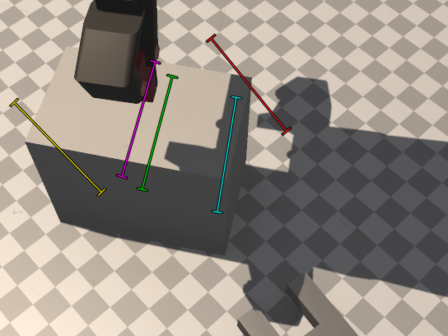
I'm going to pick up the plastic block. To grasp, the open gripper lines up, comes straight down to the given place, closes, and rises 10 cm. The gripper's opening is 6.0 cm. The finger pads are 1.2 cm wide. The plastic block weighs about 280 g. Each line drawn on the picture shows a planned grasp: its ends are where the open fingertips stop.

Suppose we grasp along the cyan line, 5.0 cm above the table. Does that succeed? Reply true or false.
true
